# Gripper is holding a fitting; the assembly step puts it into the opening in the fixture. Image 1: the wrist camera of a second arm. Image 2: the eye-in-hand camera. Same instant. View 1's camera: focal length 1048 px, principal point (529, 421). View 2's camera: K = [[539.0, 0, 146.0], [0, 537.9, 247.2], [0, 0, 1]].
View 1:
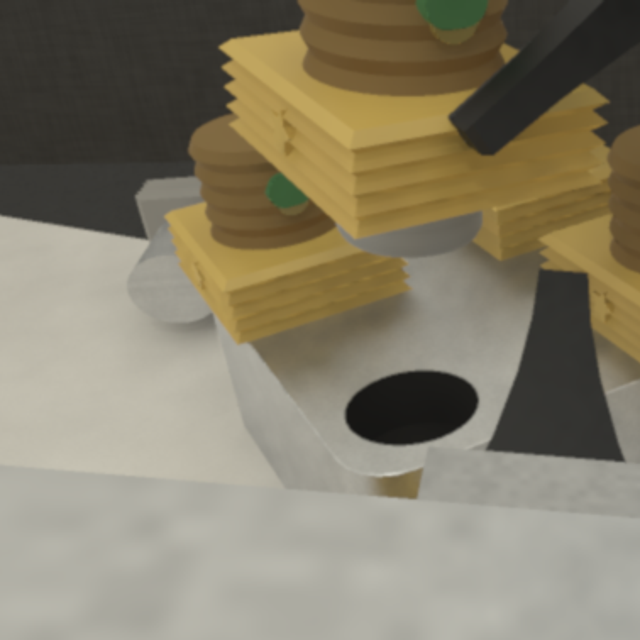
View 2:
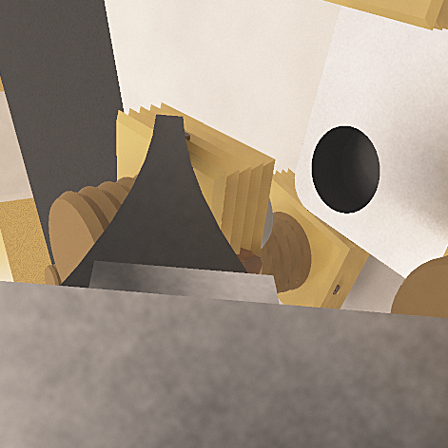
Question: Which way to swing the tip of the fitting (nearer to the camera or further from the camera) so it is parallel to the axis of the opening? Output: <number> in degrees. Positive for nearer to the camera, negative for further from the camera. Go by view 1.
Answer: 1.8
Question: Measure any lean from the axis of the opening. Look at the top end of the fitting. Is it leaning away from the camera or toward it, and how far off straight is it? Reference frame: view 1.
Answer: Toward the camera, 1.8 degrees
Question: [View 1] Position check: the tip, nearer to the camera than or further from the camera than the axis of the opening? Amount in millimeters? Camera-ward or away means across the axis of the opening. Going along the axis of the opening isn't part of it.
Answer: Nearer, 3.8 mm
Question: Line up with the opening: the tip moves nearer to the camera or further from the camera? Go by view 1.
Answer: Further
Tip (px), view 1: (410, 226)
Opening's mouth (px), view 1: (411, 405)
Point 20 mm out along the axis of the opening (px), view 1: (397, 314)
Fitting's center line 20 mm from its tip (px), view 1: (406, 110)
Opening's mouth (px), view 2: (343, 170)
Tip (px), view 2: (241, 208)
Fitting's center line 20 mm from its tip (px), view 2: (180, 227)
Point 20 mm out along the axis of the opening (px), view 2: (291, 178)
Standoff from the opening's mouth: 38.3 mm
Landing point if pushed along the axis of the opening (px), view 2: (345, 190)
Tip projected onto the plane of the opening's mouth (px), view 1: (437, 413)
